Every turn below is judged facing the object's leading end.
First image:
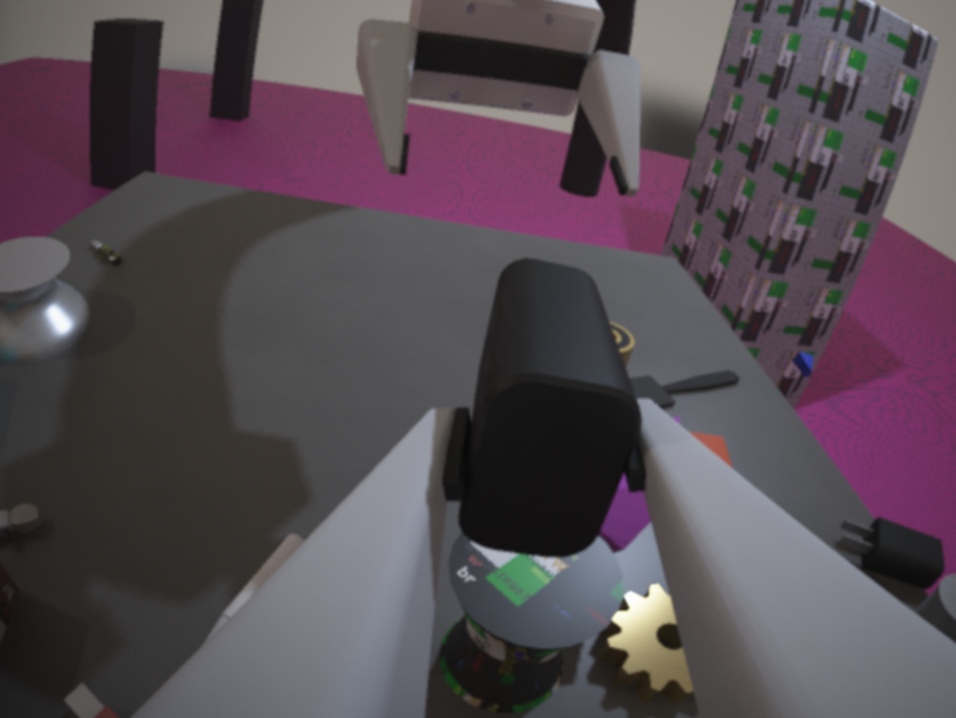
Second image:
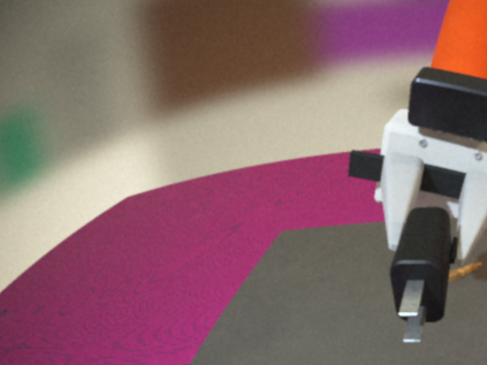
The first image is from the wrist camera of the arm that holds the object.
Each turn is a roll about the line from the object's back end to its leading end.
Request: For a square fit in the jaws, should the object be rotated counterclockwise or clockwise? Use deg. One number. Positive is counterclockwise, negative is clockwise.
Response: -15
